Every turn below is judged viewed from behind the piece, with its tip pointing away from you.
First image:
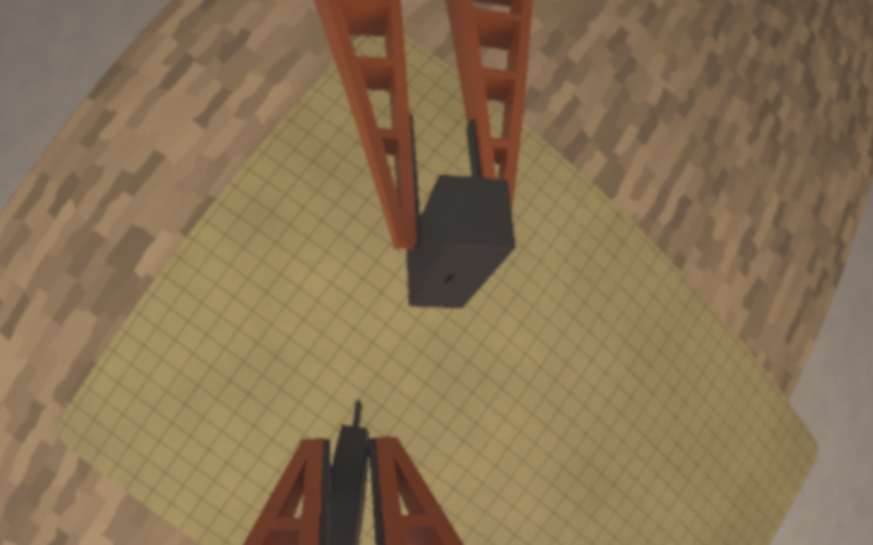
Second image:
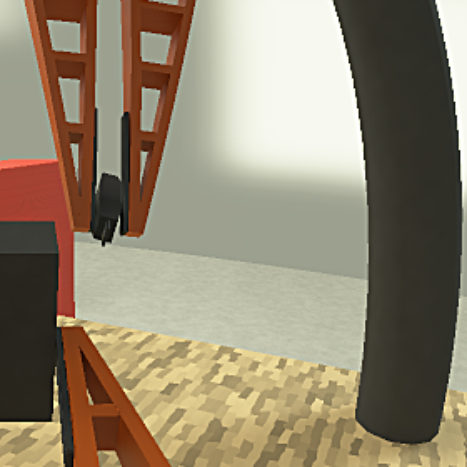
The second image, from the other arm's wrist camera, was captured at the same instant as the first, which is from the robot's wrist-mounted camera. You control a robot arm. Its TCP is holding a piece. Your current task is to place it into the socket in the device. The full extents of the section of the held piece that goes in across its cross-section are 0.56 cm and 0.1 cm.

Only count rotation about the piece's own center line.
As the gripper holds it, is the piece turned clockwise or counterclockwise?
Counterclockwise
